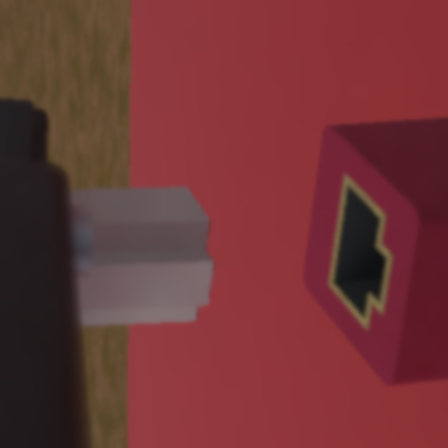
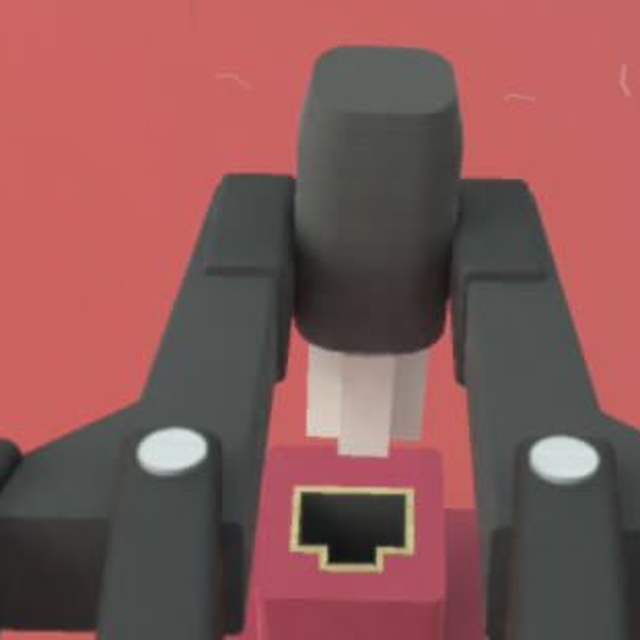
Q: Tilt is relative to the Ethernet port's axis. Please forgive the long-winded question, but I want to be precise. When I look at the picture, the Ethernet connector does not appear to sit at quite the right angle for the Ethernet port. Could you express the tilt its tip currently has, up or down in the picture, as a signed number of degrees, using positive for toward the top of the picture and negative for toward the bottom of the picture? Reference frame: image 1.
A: -3°
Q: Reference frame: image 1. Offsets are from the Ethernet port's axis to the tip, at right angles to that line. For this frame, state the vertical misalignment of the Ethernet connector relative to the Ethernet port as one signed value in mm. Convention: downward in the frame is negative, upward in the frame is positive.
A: +1 mm
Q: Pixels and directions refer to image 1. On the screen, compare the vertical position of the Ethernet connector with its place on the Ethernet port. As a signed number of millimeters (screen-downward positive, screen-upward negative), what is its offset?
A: -1 mm
